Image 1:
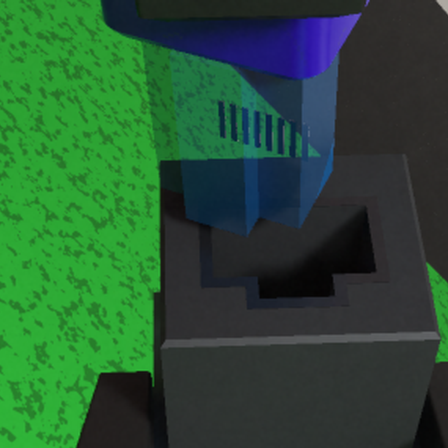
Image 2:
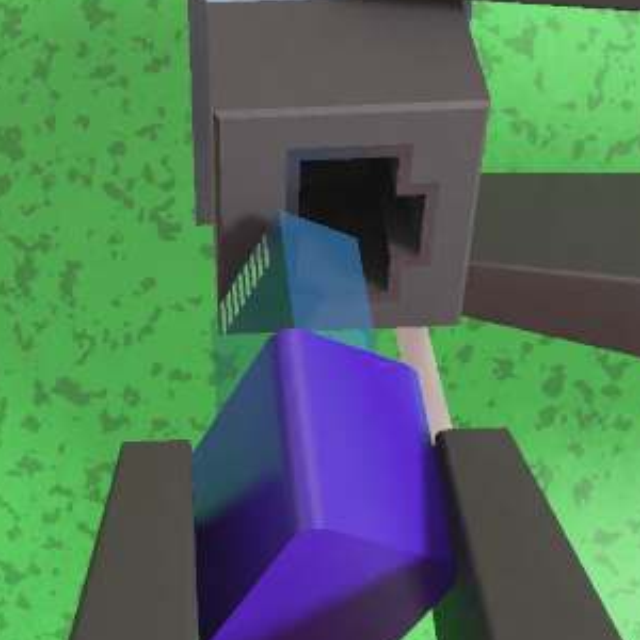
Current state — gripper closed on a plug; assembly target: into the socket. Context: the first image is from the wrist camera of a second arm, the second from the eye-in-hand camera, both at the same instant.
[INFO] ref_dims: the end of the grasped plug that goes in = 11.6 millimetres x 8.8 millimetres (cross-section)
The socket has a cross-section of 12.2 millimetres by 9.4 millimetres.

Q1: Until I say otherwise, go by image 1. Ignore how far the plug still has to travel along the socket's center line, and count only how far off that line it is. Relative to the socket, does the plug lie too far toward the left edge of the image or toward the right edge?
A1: It lies too far toward the left edge.
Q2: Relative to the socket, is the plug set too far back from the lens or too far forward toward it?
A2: Too far back from the lens, 4.6 mm.
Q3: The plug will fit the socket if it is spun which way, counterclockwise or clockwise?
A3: counterclockwise
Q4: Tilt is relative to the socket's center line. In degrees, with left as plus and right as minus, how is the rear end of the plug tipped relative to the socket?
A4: +2°
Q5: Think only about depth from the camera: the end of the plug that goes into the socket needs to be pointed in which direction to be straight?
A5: Toward the camera
